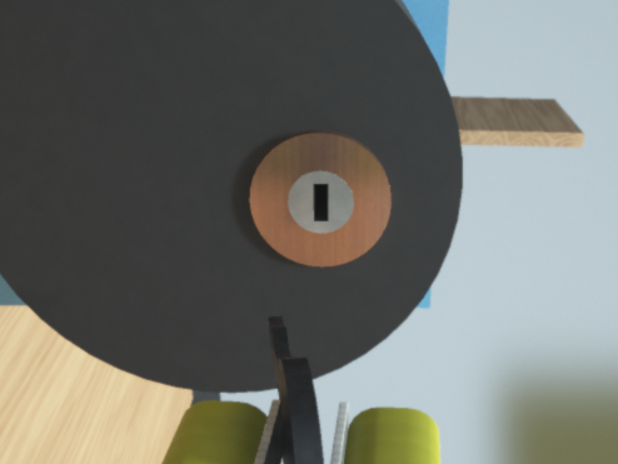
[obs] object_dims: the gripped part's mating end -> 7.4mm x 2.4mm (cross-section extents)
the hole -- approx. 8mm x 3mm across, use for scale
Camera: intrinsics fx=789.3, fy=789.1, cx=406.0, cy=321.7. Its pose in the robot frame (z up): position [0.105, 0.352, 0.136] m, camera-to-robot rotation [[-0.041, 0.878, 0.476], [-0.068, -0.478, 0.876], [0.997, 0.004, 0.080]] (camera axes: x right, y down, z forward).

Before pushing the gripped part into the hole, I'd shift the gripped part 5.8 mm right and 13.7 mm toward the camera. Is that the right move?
No. Tilt the gripped part's rear end 9 degrees left, pivoting on its tip. Then make that move, and push it straight in.

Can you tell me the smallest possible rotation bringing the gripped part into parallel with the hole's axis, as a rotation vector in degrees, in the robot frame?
[9, 0, 0]

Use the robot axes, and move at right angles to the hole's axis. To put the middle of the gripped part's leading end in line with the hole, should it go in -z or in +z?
+z

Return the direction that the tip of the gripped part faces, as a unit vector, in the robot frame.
[0.00, 0.99, -0.16]

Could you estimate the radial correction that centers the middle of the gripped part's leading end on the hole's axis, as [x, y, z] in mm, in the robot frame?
[-12.8, 0.0, 7.6]
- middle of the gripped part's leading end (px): [275, 321]
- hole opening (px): [321, 202]
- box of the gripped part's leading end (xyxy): [268, 315, 282, 327]
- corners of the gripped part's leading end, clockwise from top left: [268, 316], [282, 315], [282, 326], [268, 327]
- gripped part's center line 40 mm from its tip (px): [300, 457]
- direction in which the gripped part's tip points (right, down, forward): [-0.23, -0.47, 0.85]
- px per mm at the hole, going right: 4.9
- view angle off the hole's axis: 20 degrees
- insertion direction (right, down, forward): [-0.07, -0.48, 0.88]

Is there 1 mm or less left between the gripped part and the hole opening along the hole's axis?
no
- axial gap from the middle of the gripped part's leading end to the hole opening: 27.7 mm
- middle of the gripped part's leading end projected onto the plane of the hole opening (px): [285, 259]
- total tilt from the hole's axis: 9 degrees
